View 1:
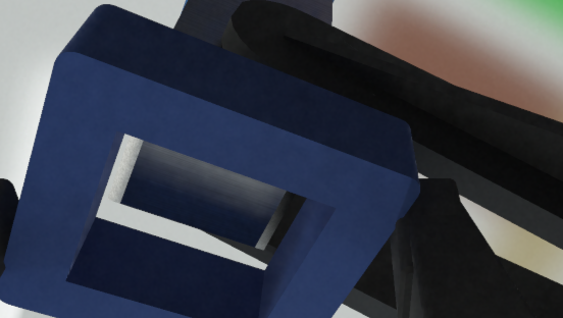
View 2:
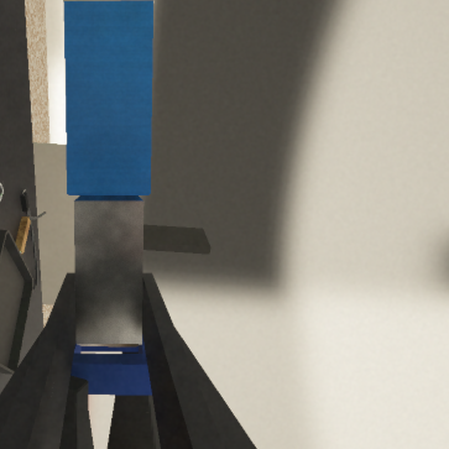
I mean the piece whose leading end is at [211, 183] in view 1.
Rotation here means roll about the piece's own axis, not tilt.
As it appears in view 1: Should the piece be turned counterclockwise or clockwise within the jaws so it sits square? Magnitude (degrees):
25° counterclockwise
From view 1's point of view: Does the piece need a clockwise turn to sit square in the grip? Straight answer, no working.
No
